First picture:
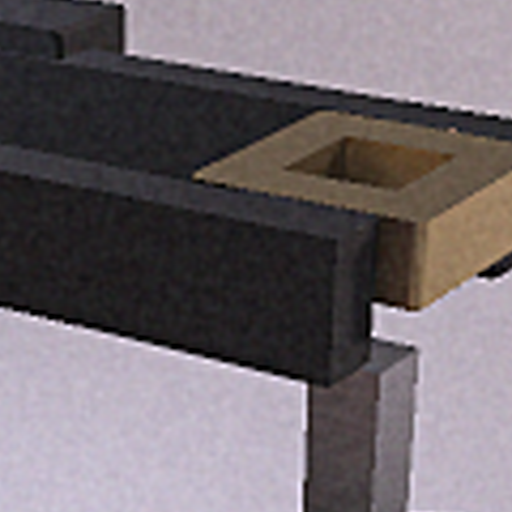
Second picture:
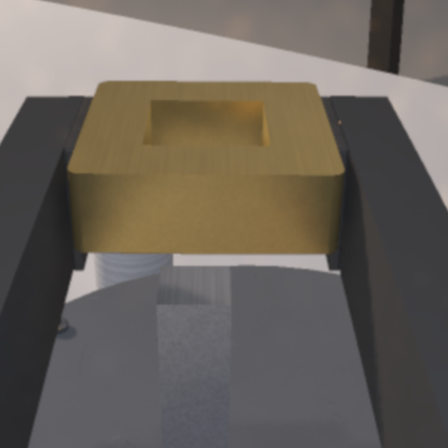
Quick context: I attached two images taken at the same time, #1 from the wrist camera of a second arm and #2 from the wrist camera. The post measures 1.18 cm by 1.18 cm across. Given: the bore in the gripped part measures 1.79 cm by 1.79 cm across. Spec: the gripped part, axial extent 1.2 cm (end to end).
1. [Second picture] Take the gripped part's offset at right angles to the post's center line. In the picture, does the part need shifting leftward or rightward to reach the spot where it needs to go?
It needs shifting leftward.
